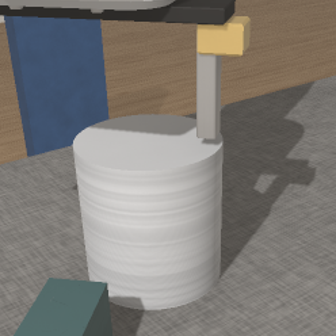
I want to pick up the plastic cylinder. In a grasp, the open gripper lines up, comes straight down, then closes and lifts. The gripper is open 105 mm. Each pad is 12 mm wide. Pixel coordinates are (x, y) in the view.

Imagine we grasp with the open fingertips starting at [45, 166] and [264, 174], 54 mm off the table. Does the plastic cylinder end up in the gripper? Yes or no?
Yes
